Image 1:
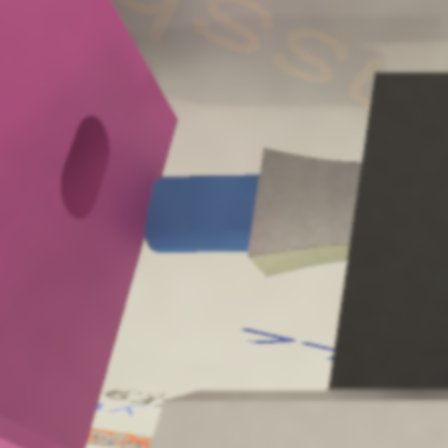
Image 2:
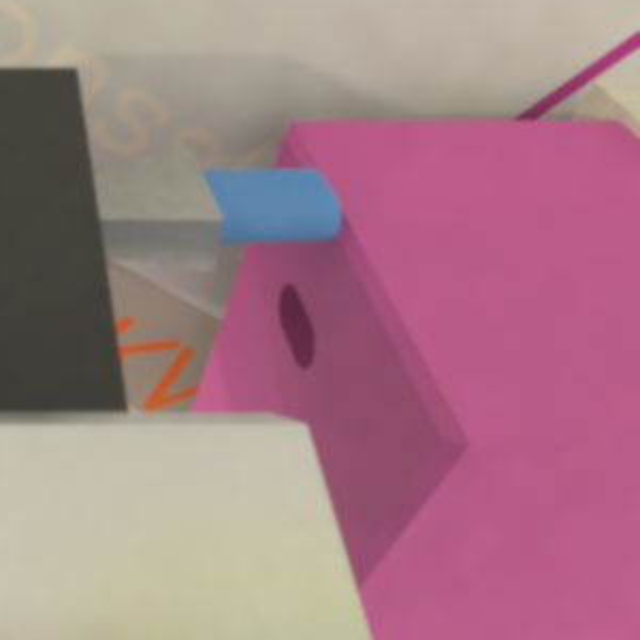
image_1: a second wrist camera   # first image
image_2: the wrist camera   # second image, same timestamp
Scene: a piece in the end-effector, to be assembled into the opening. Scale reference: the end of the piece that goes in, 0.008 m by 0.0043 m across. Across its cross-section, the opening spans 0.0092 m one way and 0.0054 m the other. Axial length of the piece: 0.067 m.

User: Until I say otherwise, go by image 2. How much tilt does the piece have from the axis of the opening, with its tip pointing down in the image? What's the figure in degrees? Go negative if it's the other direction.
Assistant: -2

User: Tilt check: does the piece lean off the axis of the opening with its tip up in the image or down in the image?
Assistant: up

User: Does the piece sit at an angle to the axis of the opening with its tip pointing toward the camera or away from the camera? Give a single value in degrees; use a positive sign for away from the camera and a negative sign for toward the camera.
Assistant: -2

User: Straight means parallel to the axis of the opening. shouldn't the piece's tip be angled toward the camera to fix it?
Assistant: no

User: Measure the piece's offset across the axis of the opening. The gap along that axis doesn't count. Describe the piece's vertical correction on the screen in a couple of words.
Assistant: Move it down

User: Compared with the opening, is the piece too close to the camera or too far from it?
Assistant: Too close

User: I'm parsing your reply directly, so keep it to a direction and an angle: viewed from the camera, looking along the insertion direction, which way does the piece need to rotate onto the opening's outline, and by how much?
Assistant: clockwise 7°
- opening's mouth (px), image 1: [86, 166]
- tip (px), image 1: [158, 214]
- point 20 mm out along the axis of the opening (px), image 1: [330, 167]
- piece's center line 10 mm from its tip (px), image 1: [257, 212]
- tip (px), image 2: [322, 203]
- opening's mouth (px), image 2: [295, 325]
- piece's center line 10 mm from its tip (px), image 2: [209, 206]
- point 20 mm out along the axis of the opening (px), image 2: [89, 326]
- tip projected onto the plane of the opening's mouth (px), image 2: [325, 203]
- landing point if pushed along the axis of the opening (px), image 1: [155, 214]

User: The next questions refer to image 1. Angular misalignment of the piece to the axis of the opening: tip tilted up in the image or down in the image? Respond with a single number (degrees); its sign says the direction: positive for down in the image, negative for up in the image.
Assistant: +1

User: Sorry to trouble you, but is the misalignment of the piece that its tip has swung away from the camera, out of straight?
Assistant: Yes

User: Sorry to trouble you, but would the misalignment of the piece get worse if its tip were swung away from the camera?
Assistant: Yes

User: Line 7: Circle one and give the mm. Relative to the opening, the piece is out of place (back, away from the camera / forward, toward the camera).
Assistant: Back, away from the camera, 13 mm

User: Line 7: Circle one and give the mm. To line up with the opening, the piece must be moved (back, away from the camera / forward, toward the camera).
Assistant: Forward, toward the camera, 13 mm
